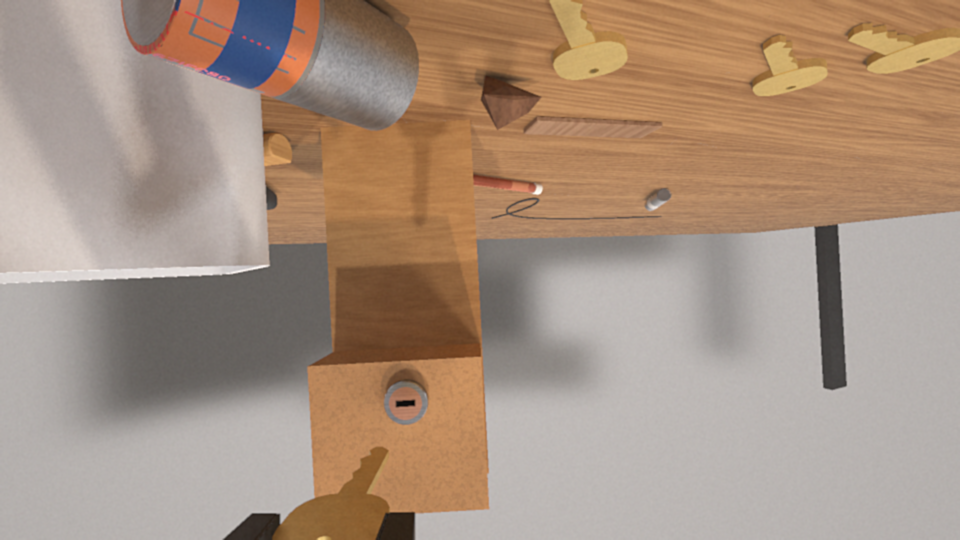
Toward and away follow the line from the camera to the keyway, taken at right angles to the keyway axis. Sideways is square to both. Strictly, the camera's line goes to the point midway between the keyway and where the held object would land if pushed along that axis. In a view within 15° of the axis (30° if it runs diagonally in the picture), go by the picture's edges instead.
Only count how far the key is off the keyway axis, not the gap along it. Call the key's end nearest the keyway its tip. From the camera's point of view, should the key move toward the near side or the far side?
Toward the near side.
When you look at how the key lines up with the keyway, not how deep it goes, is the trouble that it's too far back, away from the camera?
Yes
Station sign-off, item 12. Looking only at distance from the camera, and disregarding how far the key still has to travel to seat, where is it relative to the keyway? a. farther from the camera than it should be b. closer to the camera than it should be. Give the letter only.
a
